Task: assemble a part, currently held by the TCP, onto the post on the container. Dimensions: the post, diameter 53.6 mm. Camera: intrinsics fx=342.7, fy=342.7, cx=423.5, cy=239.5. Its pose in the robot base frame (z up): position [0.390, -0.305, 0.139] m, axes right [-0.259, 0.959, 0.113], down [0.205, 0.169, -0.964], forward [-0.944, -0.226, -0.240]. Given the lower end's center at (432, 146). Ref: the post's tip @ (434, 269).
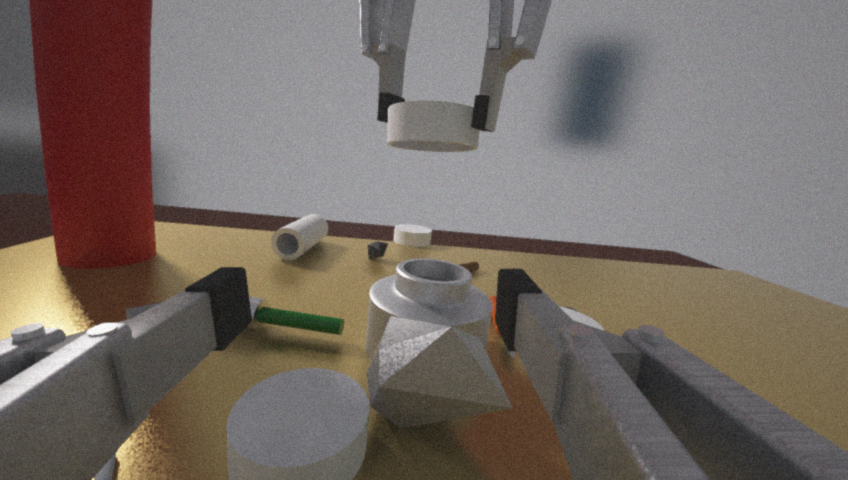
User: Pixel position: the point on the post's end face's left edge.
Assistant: (398, 265)
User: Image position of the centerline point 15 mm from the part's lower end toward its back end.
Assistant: (433, 123)
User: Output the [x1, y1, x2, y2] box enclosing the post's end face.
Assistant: [398, 258, 470, 283]
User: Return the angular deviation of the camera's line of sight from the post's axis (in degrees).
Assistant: 71
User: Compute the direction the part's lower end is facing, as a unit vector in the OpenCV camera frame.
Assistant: [-0.05, 0.99, 0.15]
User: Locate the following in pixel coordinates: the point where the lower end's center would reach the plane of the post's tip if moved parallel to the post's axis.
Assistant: (418, 265)
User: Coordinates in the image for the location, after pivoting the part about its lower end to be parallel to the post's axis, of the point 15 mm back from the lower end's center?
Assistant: (435, 123)
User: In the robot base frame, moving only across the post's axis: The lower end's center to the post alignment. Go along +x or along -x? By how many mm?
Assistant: 2 mm +x
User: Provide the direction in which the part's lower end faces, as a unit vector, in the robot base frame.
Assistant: [0.08, 0.08, -0.99]
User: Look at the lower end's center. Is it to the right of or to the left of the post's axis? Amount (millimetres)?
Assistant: 12 mm left
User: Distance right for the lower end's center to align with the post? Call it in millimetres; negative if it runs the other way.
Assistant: +12
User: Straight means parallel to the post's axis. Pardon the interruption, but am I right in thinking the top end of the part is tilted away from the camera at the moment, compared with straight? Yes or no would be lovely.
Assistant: Yes
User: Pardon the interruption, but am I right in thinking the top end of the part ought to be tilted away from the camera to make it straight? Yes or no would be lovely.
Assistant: No
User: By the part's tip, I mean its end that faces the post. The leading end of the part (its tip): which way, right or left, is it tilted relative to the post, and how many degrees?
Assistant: Right, 4°
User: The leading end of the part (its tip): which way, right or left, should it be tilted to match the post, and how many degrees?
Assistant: Left, 4°
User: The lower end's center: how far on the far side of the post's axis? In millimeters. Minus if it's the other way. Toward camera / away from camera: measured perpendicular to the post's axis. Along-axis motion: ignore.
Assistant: +5
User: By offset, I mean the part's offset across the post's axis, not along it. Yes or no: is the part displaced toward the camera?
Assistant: No
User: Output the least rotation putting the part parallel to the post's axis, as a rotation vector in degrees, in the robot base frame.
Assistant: [-5, 4, 0]
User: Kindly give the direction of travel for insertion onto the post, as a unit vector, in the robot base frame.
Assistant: [0.00, 0.00, -1.00]
